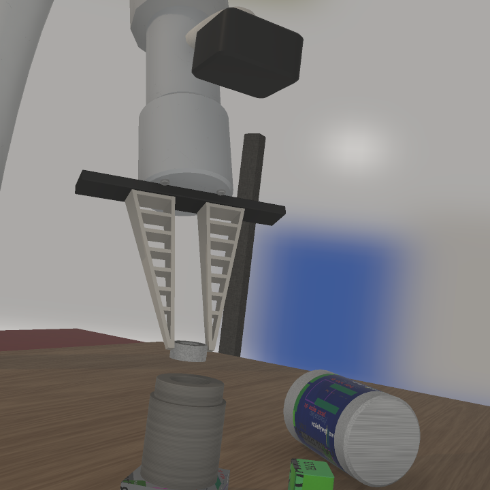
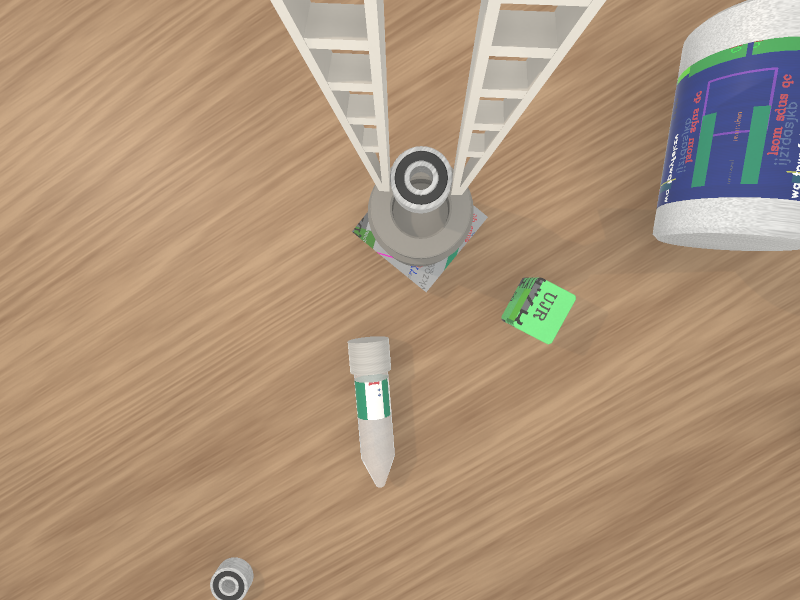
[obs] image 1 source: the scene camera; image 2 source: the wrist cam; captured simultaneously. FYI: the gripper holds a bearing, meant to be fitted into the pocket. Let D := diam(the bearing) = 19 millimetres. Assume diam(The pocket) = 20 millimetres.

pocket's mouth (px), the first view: [190, 379]
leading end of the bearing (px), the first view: [187, 358]
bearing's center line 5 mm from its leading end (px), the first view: [188, 349]
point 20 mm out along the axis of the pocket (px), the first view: [195, 340]
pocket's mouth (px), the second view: [420, 207]
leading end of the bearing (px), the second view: [420, 183]
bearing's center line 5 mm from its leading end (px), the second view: [421, 180]
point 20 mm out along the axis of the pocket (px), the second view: [421, 196]
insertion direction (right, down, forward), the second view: [0.04, -0.06, 1.00]
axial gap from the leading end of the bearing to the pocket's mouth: 9.7 mm
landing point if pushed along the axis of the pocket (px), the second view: [420, 189]
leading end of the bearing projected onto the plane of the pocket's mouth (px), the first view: [185, 377]
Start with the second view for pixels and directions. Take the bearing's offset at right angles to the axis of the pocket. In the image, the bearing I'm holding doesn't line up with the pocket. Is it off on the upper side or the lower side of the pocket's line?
upper
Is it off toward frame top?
Yes
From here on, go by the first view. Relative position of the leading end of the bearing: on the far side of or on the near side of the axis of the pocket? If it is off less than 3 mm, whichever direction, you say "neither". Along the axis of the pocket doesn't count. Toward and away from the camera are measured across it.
far side
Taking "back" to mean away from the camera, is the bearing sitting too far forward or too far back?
too far back
